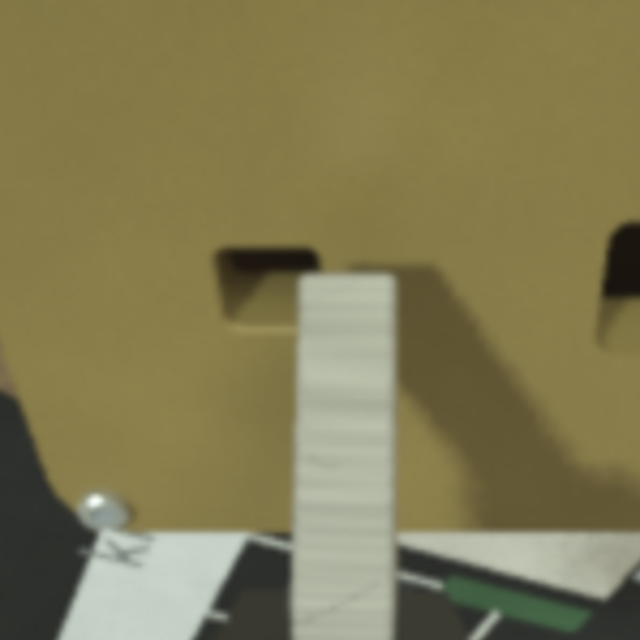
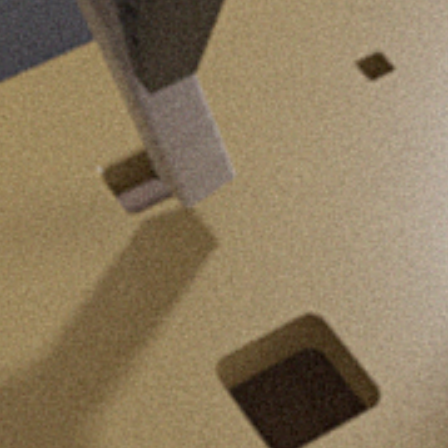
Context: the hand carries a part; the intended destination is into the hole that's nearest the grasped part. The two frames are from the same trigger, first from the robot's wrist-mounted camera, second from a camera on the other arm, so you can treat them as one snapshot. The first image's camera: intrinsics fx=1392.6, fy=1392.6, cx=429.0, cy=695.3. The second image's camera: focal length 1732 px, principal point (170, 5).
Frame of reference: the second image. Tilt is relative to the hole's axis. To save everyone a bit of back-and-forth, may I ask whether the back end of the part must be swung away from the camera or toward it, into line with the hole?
Away

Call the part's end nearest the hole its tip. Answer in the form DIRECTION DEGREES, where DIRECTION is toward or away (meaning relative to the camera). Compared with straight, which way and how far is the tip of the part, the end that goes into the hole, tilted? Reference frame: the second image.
away 6.1

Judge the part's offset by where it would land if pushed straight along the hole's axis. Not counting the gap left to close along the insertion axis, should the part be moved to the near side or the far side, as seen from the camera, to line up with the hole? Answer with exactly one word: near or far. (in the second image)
far

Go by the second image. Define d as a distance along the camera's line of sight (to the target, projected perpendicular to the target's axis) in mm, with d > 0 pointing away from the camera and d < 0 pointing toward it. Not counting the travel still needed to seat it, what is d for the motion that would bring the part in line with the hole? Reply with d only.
5.0

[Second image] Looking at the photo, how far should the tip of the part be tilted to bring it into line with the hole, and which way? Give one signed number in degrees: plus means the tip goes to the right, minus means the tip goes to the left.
-11.2°

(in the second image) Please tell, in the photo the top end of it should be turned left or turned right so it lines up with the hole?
right

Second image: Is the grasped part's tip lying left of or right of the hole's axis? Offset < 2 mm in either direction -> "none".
Right

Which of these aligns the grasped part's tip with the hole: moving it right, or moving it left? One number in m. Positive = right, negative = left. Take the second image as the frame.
-0.0073

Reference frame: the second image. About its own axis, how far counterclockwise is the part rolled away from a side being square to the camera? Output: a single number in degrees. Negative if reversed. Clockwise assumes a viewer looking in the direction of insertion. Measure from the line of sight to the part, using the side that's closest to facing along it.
12.2
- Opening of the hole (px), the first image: (271, 290)
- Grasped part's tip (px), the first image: (349, 297)
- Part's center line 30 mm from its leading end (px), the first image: (345, 611)
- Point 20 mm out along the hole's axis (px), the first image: (257, 454)
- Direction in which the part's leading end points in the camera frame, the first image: [-0.01, -0.95, 0.32]
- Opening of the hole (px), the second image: (142, 178)
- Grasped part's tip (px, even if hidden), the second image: (196, 175)
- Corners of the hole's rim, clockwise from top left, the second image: (96, 170), (155, 141), (190, 186), (129, 215)
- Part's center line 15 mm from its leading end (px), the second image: (169, 112)
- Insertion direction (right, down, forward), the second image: [0.06, 0.71, 0.70]
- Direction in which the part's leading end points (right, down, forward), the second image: [0.24, 0.61, 0.76]
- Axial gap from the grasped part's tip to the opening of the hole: 0.0056 m
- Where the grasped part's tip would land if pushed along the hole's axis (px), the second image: (198, 201)
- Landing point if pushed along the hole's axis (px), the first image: (351, 254)

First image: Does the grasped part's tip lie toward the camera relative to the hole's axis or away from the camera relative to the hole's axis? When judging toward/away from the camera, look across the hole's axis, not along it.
Toward

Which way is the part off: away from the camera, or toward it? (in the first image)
toward

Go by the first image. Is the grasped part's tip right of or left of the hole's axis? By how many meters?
Right, 0.0071 m

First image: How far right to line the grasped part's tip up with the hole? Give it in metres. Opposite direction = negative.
-0.0071
